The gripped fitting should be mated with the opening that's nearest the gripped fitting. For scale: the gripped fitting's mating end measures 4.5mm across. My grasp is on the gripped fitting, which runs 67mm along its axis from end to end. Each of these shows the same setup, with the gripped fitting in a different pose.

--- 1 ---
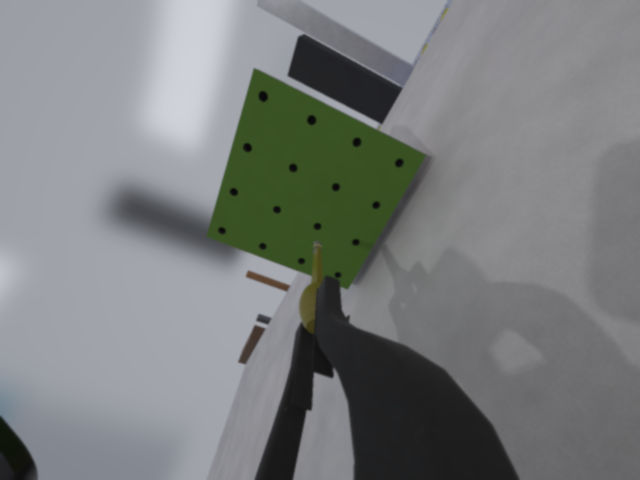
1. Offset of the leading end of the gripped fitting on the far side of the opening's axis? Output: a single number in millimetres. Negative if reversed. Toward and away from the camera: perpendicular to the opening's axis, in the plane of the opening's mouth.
3.6
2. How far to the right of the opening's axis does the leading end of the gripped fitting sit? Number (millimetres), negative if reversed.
0.2
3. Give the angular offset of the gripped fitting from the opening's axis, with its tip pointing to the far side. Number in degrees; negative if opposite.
0
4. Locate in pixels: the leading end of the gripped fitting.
(317,244)
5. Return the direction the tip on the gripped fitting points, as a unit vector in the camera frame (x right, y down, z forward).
[-0.01, -0.42, 0.91]

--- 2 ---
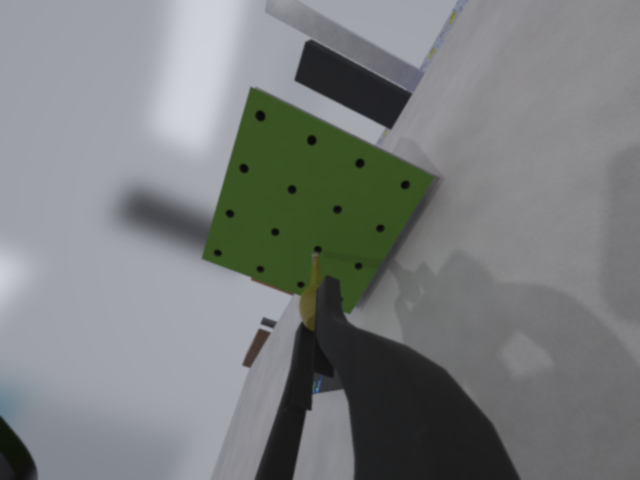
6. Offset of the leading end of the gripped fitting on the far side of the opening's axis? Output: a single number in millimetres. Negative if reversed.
1.3
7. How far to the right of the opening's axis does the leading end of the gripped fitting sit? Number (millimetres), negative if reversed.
-1.1
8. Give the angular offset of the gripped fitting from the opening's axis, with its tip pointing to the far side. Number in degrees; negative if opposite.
7
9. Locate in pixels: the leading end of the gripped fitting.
(315,255)
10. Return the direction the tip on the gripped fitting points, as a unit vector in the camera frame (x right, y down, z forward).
[-0.03, -0.30, 0.96]

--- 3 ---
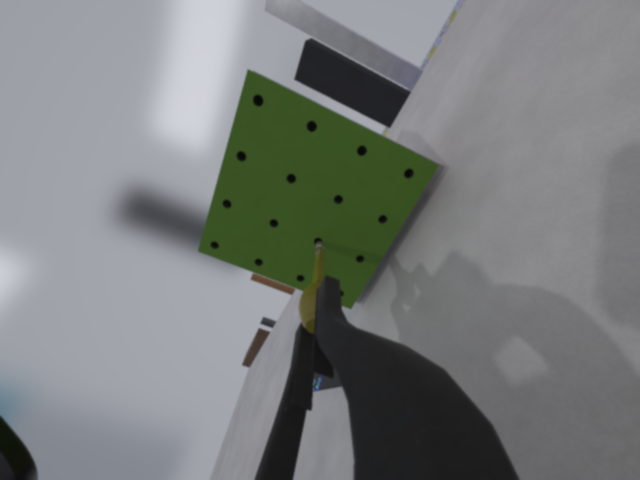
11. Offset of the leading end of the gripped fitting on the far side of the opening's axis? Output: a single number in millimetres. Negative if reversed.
1.1
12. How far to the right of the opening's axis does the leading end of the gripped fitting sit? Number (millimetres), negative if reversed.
1.0
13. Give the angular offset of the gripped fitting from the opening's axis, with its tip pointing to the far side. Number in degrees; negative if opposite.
0
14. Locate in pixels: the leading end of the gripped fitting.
(319,244)
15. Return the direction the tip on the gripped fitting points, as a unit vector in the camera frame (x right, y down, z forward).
[0.02, -0.41, 0.91]

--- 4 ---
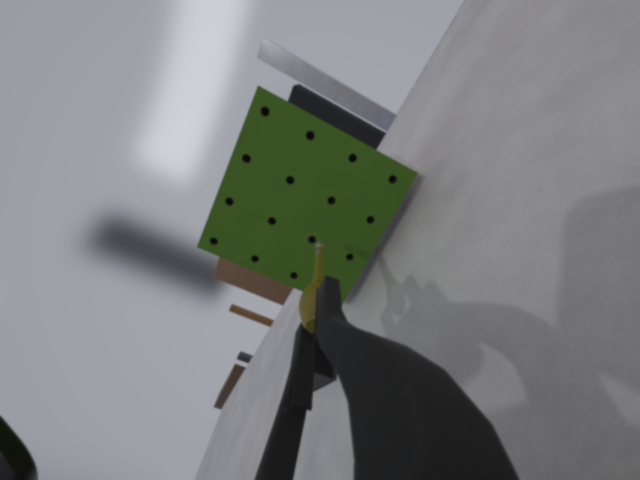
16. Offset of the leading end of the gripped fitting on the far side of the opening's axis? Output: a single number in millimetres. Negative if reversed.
-0.9
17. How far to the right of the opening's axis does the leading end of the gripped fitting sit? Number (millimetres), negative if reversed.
4.5
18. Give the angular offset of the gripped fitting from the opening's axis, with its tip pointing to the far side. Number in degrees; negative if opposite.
-7
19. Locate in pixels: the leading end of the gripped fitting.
(319,244)
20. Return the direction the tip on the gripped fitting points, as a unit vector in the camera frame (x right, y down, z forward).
[0.02, -0.41, 0.91]

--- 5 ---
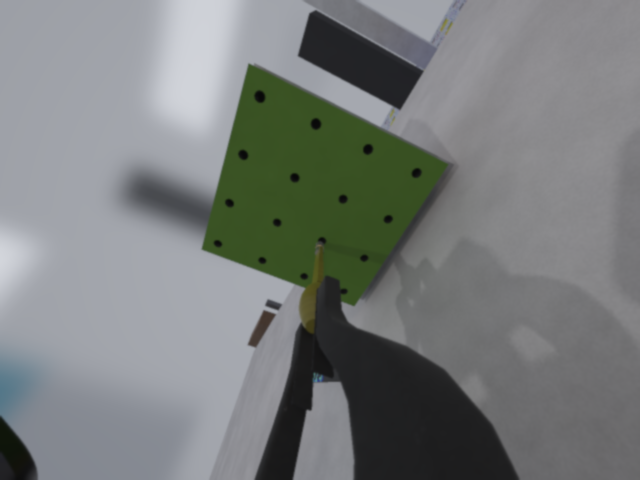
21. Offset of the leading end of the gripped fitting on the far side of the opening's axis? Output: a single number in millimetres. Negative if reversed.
2.3
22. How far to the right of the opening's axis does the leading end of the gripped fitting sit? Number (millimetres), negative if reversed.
-1.2
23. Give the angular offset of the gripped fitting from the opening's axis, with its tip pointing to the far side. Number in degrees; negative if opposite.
4
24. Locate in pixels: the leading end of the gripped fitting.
(319,244)
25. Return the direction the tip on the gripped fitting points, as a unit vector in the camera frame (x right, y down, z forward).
[0.02, -0.41, 0.91]

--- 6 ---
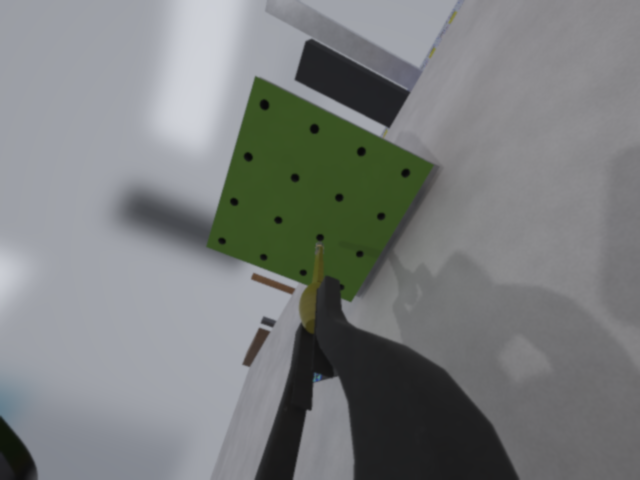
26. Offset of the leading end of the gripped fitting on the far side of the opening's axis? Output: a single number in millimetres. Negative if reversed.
0.0
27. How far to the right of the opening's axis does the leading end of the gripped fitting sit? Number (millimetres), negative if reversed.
0.0
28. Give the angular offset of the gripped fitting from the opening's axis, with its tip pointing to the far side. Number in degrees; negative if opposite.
0
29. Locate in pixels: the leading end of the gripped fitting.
(319,244)
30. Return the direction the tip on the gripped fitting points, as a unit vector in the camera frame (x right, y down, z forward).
[0.02, -0.41, 0.91]

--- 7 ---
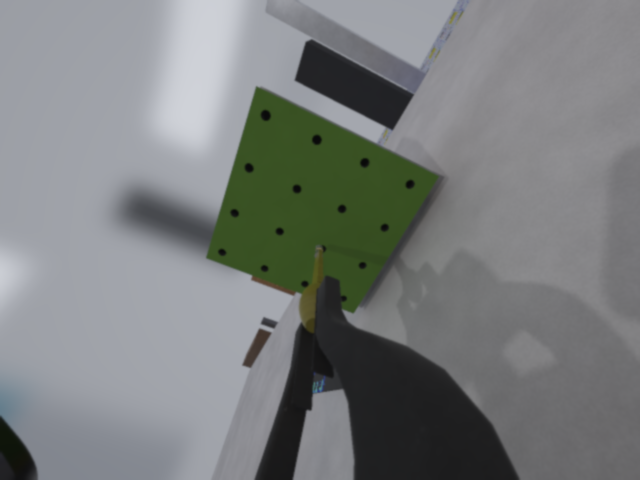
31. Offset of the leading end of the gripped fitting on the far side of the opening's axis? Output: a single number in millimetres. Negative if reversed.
-2.9
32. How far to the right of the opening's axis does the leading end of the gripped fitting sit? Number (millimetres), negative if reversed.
-1.8
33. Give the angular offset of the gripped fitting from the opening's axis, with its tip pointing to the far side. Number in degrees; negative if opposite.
2
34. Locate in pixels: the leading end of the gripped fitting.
(319,248)
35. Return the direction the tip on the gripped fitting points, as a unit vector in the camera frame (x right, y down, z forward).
[0.01, -0.37, 0.93]

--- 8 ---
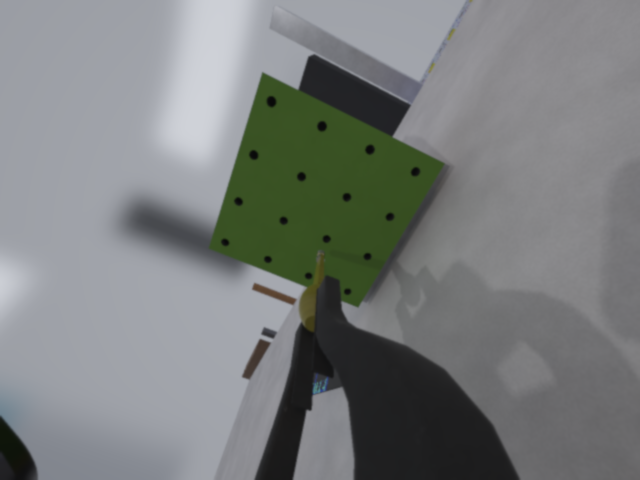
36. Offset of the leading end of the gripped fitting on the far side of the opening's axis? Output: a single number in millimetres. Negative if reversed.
7.0
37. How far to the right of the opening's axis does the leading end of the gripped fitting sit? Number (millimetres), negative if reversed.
-2.9
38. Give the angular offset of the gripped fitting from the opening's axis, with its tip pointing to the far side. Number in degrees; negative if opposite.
3
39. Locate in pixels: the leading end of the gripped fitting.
(321,253)
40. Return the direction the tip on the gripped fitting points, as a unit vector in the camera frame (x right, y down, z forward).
[0.03, -0.32, 0.95]
